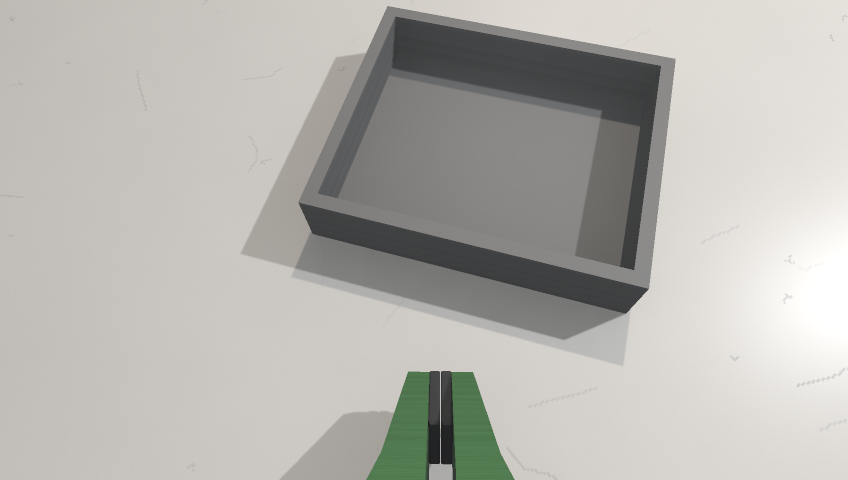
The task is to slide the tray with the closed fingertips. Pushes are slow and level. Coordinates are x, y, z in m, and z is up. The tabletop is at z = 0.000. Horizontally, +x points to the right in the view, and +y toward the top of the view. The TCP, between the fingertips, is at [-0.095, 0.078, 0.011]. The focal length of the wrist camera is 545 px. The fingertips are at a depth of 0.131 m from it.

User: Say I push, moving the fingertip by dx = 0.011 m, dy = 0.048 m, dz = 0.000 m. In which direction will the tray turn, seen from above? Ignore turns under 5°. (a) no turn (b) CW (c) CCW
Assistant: a

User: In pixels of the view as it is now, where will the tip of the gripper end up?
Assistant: [476, 215]

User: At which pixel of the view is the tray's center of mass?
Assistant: [494, 152]
